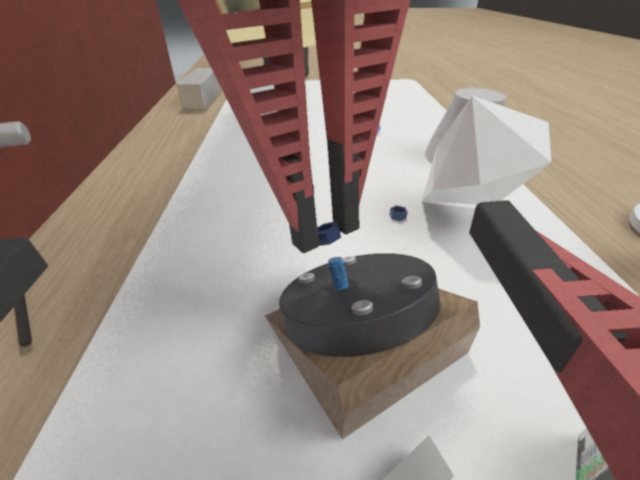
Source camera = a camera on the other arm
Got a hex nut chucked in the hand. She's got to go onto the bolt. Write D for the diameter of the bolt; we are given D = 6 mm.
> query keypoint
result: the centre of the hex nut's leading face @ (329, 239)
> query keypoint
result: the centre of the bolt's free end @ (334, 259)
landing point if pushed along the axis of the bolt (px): (333, 258)
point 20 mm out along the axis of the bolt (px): (323, 208)
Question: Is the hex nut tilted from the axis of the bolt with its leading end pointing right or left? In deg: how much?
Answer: 8° right
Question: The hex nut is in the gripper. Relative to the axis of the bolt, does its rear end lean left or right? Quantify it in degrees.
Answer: 8° left
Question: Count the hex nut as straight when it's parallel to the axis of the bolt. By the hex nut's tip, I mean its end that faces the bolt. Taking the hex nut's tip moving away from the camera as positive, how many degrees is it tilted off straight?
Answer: 5°
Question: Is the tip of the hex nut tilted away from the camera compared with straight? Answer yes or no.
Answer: yes
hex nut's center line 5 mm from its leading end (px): (324, 227)
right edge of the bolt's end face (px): (342, 257)
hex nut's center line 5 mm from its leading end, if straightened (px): (326, 227)
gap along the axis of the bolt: 7.7 mm
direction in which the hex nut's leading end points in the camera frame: [0.35, 0.87, 0.35]
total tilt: 9°
